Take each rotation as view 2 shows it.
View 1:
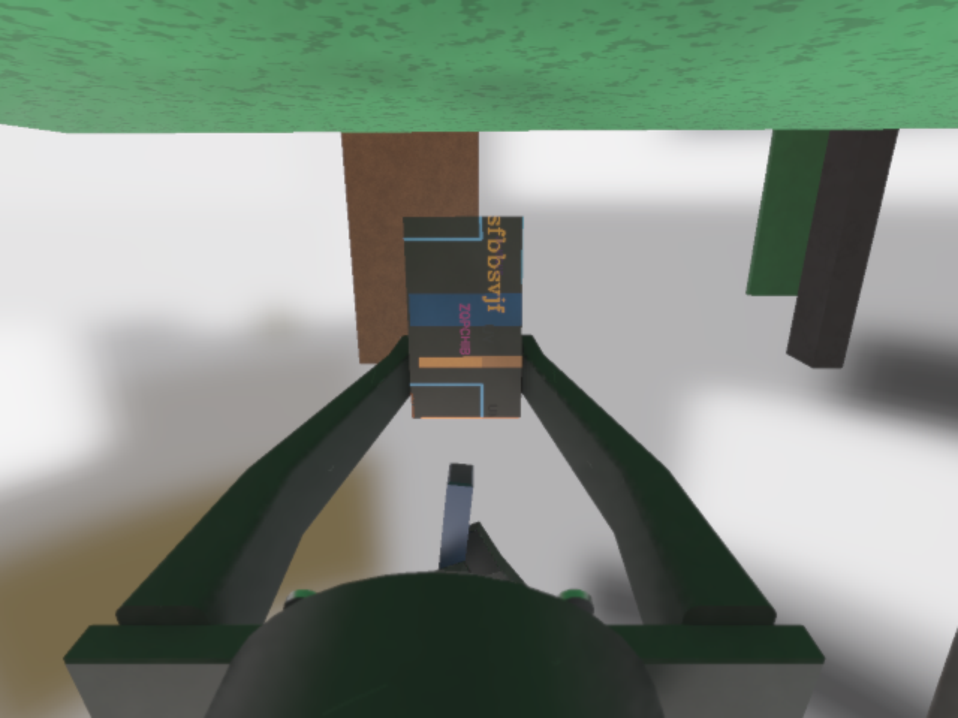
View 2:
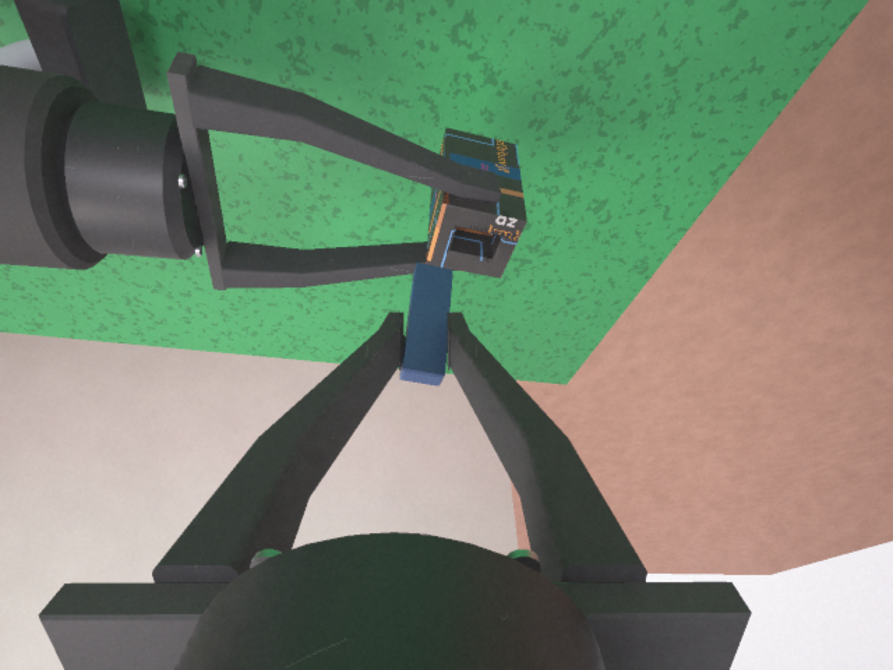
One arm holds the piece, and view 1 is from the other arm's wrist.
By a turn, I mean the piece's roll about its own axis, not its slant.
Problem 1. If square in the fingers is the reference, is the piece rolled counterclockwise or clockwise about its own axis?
Clockwise

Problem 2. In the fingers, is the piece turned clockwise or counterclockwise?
Clockwise
